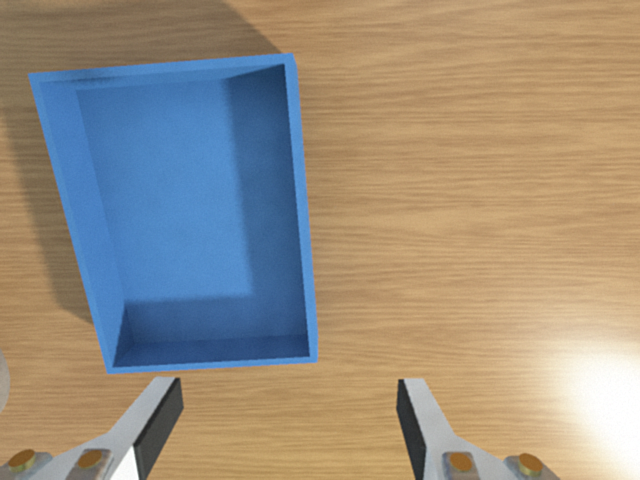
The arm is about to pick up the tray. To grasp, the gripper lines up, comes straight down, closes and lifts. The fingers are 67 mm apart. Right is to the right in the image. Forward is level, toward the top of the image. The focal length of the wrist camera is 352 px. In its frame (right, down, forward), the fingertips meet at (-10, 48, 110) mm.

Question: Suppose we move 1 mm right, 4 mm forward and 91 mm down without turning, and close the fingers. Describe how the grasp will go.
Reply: It's held firmly, and lifts cleanly.

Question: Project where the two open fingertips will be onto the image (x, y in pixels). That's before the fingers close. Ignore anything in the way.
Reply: (247, 275) and (366, 275)
